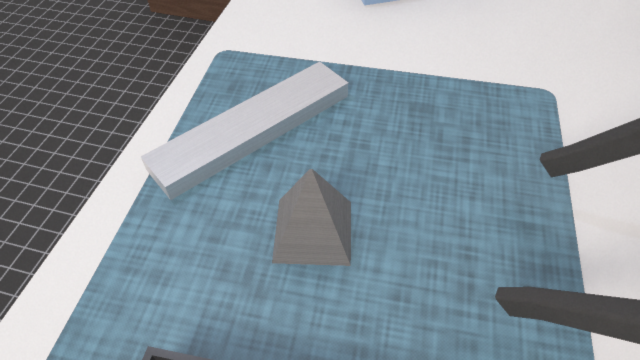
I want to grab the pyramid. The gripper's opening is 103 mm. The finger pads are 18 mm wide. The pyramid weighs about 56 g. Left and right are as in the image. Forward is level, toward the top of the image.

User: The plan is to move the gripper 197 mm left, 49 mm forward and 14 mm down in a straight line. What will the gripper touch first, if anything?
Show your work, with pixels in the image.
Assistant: Path of the gripper's tip: (527, 226) to (220, 179)
Height above the table: 34 mm to 21 mm
Nothing is in the way.
Answer: Nothing
